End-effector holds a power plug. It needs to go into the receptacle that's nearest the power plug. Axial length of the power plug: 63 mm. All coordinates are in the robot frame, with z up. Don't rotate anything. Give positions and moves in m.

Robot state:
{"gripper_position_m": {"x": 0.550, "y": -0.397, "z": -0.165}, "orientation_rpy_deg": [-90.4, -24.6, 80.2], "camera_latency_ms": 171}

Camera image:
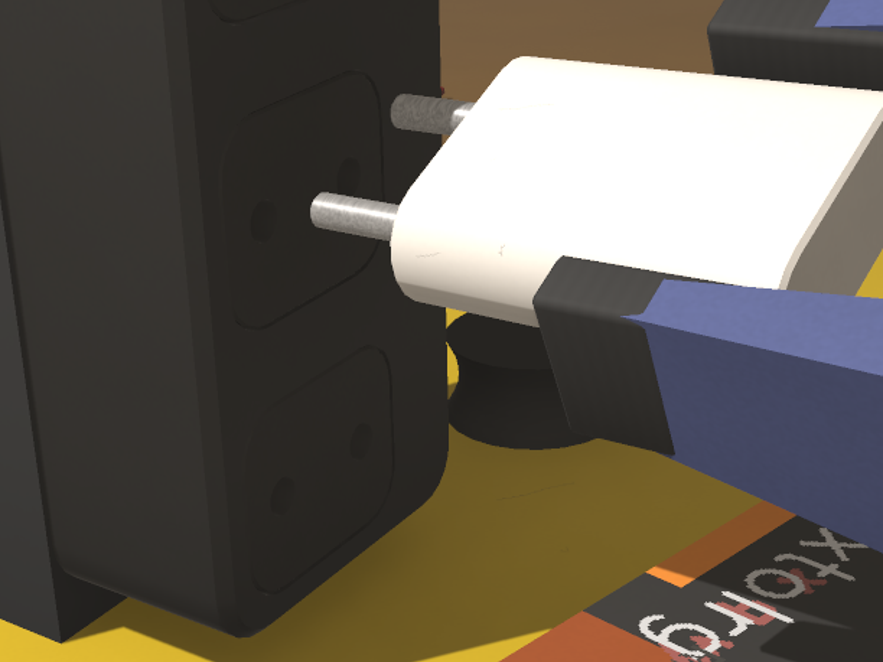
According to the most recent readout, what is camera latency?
171 ms

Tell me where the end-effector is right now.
{"x": 0.550, "y": -0.397, "z": -0.165}
